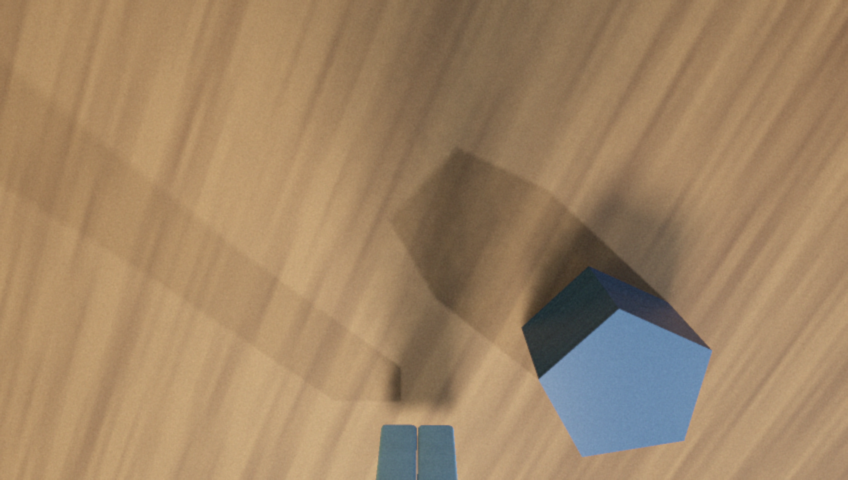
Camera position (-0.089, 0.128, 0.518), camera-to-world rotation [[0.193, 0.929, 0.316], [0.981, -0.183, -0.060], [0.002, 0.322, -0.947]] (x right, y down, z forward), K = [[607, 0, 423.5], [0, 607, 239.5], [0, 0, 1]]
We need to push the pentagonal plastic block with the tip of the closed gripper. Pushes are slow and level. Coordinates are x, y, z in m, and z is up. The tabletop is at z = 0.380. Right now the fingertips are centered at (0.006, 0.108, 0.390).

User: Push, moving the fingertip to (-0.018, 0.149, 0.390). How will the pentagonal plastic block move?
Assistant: It slides, and turns clockwise by about 40° (seen from above).

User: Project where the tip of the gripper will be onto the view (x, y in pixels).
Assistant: (570, 328)

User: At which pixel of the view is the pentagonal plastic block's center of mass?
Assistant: (610, 360)

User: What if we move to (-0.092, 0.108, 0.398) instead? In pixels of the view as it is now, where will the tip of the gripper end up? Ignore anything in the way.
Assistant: (313, 39)
